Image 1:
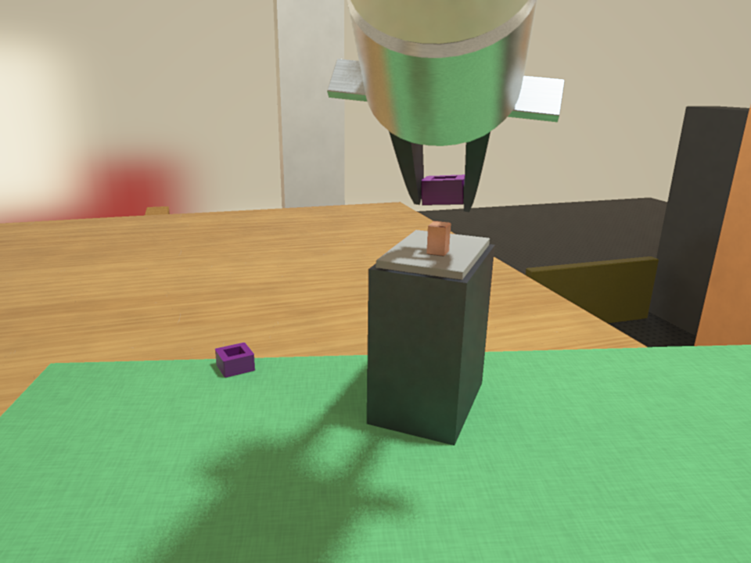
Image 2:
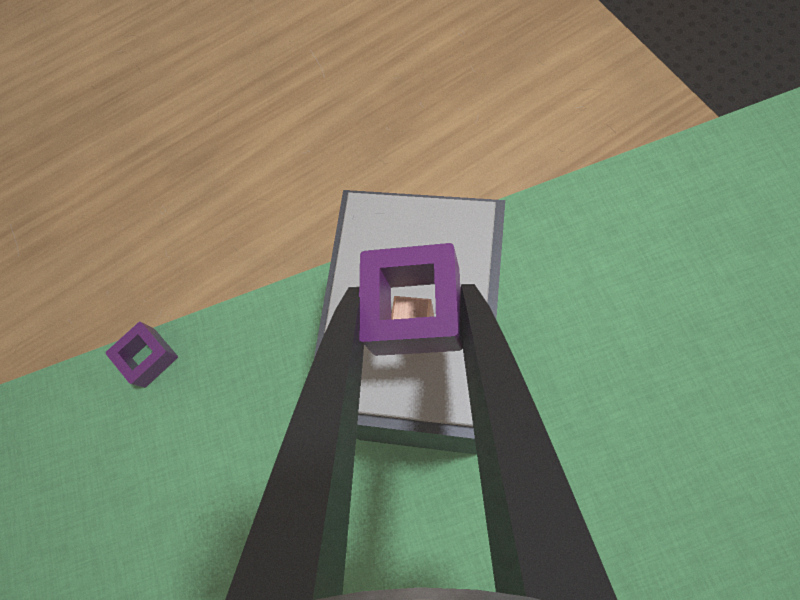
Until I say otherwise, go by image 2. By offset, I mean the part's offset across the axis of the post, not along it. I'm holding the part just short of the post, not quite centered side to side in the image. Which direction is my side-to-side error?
Rightward.
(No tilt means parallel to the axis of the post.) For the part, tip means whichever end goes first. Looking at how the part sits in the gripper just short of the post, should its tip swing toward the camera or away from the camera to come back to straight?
Its tip should swing 3° away from the camera.
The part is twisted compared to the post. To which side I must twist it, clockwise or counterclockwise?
Clockwise
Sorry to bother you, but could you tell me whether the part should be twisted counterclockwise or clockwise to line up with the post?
Clockwise
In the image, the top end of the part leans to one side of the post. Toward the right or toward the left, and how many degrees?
Toward the left, 4°
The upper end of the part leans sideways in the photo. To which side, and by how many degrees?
Left, 4°
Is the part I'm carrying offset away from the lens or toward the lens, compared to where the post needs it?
It's offset toward the lens.
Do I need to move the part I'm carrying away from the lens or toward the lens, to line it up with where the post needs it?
I need to move it away from the lens.
